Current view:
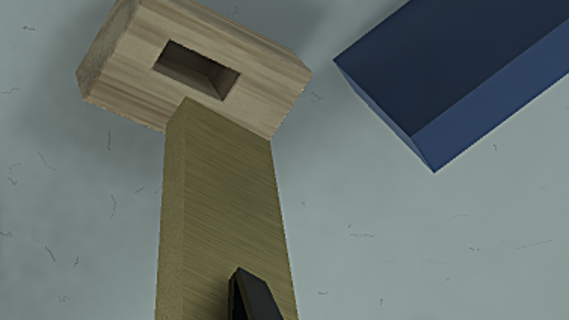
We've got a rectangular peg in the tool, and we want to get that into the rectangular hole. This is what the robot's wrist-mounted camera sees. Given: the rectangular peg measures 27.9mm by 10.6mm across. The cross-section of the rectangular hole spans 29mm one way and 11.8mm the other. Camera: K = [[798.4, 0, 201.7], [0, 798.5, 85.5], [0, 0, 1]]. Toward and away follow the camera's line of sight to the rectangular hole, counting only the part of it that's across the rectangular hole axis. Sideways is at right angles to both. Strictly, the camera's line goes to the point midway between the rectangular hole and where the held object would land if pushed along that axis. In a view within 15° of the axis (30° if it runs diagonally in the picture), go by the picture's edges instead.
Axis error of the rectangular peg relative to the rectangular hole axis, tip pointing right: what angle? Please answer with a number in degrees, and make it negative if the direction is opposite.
13
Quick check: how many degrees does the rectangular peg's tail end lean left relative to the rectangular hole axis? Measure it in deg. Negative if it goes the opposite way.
13
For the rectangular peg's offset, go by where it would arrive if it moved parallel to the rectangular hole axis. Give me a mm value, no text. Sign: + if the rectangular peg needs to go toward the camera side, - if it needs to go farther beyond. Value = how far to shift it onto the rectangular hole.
-5.0
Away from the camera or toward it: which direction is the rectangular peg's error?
Toward the camera.
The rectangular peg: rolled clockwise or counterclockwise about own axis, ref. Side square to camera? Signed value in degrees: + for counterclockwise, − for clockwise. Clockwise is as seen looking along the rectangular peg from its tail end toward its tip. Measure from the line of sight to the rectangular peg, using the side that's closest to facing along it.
-35
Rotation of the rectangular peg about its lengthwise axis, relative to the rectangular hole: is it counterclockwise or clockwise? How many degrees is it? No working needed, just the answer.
0°
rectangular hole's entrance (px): [197, 72]
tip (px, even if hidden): [218, 130]
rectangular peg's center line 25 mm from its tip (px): [220, 181]
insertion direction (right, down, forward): [-0.26, -0.43, 0.87]
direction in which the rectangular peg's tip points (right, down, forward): [-0.01, -0.47, 0.88]
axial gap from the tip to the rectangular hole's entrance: 44.7 mm
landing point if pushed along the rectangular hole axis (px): [181, 66]
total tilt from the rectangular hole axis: 14°
